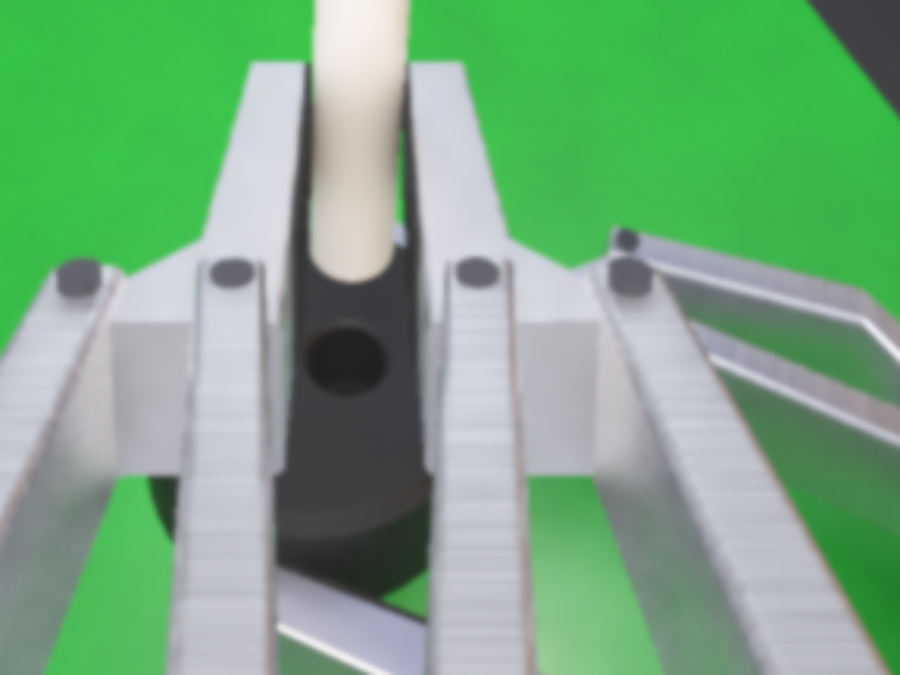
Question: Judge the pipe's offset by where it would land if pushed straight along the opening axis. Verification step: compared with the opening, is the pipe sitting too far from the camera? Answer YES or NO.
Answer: NO

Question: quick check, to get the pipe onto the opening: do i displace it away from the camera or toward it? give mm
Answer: away from the camera, 5.2 mm

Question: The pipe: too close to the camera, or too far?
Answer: Too close
